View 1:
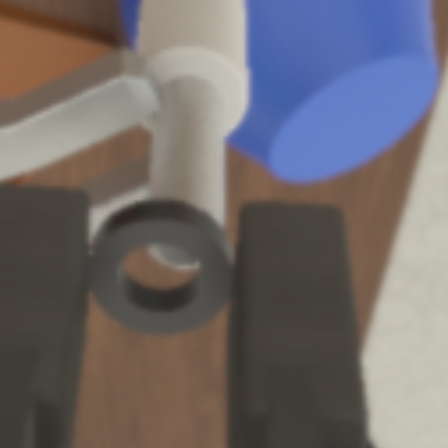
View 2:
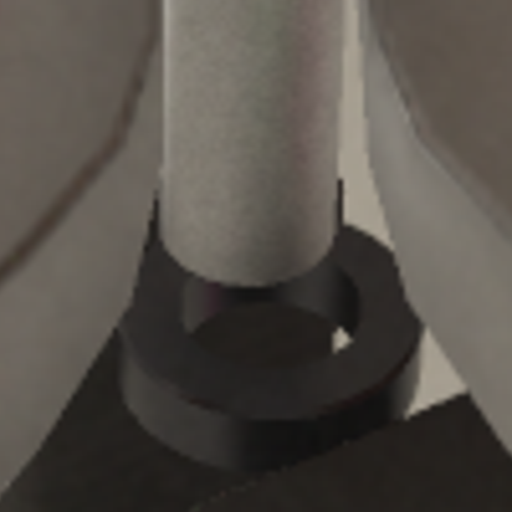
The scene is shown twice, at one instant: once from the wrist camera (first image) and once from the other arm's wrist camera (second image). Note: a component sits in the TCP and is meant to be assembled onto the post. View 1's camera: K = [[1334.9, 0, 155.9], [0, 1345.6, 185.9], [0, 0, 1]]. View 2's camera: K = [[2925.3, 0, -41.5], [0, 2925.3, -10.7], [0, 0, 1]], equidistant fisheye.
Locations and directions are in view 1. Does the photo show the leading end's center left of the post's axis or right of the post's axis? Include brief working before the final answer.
Leading end at [161, 255], post at [183, 244]
Gap along the axis ≈ 2.2 mm
Pushed straight on, it lands at [162, 243]
Its miss has a component of 21.3 px left
Scale that way ≈ 8.86 px/mm
Offset = 21.3 / 8.86 = 2.4 mm
Answer: left
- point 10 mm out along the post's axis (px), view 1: [181, 302]
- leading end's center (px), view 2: [270, 305]
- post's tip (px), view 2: [246, 246]
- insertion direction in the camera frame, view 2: [-0.04, -0.80, -0.60]
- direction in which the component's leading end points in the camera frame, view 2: [-0.04, -0.80, -0.60]
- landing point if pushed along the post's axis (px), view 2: [272, 274]
